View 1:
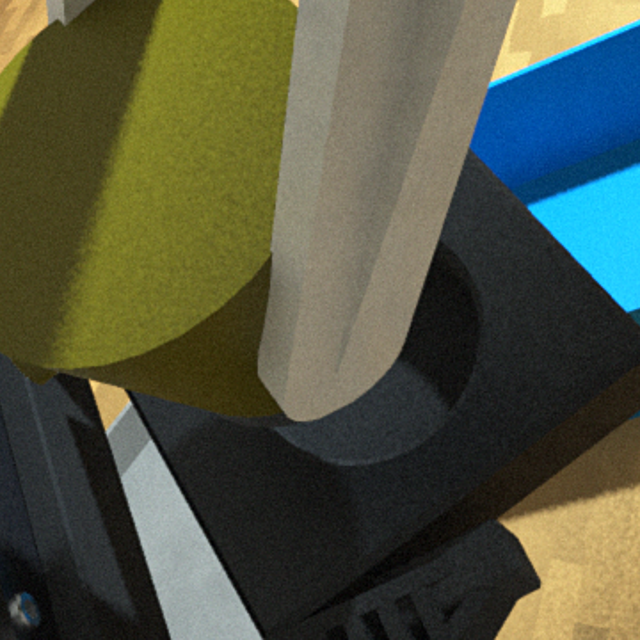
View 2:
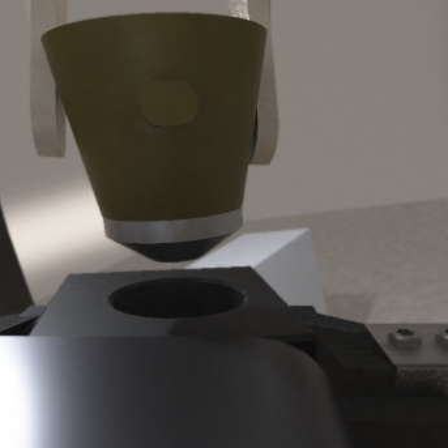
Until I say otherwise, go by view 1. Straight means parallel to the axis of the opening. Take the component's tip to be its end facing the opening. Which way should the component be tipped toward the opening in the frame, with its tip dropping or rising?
rising
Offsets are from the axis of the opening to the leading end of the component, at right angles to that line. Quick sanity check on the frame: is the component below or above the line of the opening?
Below
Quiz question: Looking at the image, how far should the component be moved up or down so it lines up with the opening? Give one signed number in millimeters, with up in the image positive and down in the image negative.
+1.6 mm
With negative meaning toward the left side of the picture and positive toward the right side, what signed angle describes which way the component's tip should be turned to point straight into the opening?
-3°
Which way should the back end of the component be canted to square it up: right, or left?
It should be canted right.
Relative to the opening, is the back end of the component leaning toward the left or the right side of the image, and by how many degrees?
Toward the left side, 3 degrees
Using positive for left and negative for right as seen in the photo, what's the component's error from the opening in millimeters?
+3.3 mm
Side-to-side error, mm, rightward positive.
-3.3 mm
